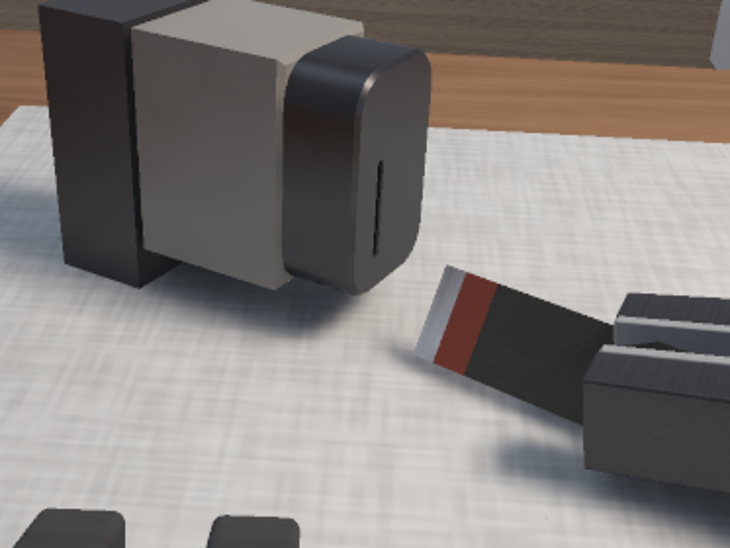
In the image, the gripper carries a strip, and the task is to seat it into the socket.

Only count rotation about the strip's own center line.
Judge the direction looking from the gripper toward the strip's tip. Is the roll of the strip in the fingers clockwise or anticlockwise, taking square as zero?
Clockwise

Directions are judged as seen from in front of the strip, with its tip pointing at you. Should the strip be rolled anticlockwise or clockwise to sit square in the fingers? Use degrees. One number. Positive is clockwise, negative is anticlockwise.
30

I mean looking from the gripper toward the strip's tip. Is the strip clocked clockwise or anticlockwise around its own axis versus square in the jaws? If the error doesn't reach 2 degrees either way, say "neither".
Clockwise

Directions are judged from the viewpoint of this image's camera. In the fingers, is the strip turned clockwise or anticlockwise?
Clockwise
